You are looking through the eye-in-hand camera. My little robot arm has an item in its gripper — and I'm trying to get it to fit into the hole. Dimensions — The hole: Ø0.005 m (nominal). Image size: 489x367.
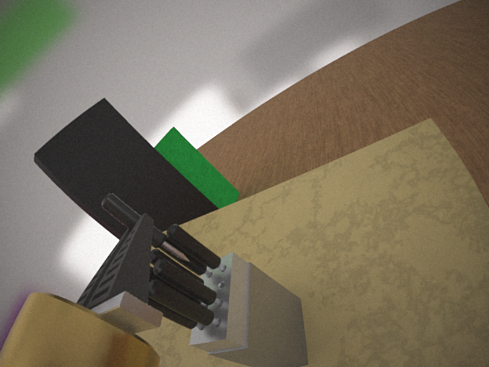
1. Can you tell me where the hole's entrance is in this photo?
(221, 285)
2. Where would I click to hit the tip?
(189, 261)
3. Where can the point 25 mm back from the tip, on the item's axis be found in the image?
(158, 240)
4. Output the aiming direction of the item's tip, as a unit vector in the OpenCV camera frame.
[0.73, 0.62, 0.29]
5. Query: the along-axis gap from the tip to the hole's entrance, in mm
32.1
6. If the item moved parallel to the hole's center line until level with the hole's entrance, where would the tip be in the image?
(221, 282)
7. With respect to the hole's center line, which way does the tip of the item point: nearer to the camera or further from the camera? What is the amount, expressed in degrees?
9° nearer
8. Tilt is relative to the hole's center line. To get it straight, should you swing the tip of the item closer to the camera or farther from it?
farther
